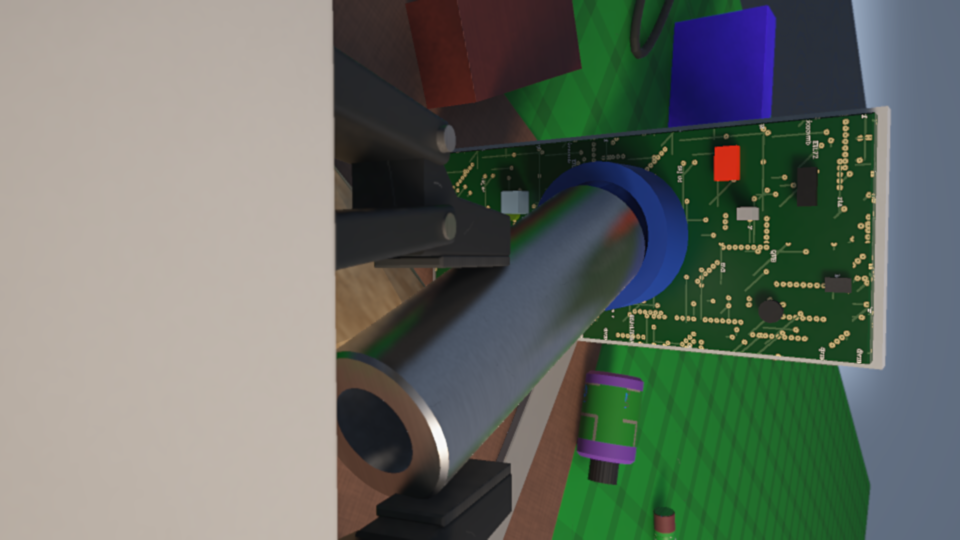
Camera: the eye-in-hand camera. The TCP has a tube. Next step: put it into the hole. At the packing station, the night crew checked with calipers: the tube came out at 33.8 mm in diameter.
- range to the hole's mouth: 21.5 cm
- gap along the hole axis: 6.1 mm
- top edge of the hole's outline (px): (593,180)
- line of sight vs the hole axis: 26°
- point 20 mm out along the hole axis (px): (563,237)
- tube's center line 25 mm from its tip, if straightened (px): (546,241)
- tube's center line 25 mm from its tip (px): (550,274)
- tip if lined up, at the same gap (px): (586,236)
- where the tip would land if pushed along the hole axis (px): (599,239)

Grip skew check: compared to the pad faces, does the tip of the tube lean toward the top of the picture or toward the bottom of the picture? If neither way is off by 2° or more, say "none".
up
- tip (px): (589,240)

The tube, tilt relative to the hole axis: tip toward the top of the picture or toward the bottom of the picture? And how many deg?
21° up

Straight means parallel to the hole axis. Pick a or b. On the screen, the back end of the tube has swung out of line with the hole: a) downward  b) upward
a

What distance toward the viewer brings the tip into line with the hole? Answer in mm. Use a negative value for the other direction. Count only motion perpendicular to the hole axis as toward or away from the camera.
-1.2

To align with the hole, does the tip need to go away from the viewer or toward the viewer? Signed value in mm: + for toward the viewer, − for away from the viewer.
-1.2
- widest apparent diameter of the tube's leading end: 114 px
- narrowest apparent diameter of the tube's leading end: 96 px
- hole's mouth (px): (595,236)
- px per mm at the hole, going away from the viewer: 3.0
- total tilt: 21°
